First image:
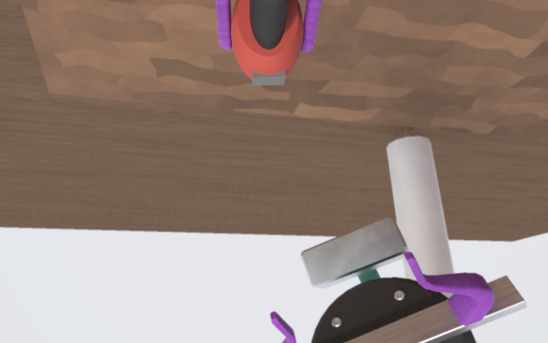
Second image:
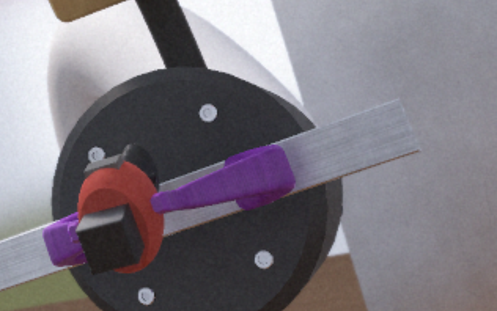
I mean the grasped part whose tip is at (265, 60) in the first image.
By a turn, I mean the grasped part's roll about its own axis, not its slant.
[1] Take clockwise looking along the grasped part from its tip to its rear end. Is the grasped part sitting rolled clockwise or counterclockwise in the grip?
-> Clockwise
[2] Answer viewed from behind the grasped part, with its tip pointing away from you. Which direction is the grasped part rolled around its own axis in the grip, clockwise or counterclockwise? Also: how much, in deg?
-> Counterclockwise, 4 degrees
